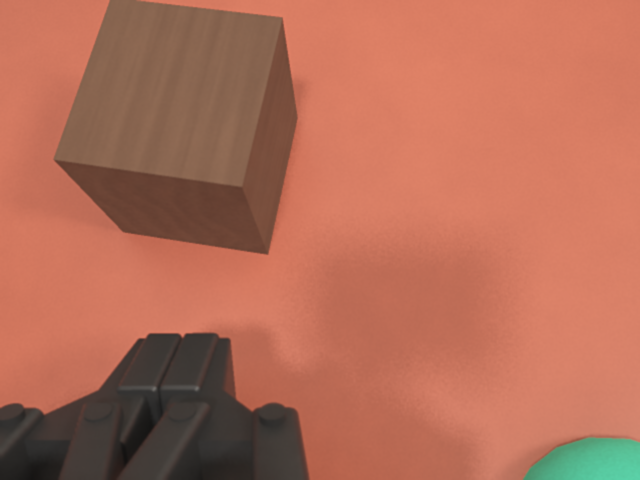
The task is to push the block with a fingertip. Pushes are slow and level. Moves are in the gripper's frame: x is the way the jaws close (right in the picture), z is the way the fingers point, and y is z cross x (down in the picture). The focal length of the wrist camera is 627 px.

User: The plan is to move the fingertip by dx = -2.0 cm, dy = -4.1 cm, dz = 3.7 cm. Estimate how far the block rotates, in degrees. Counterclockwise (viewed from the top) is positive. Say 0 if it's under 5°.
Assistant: -13

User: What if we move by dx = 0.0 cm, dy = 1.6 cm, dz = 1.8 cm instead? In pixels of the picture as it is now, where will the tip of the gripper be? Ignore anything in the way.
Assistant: (211, 386)

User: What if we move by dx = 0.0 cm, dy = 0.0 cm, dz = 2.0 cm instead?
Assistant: (206, 326)
